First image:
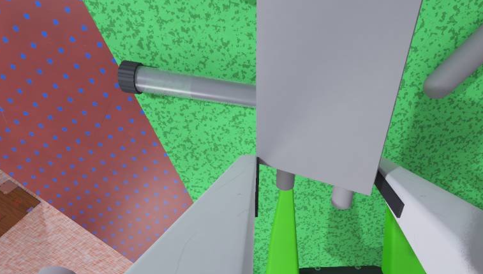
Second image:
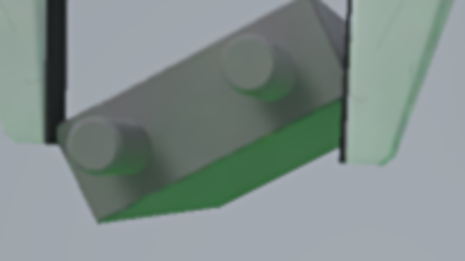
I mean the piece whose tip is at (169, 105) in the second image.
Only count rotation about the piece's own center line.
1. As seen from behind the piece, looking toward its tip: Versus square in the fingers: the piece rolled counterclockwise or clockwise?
clockwise
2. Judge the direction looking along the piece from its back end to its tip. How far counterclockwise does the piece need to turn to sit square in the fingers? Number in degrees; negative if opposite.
29
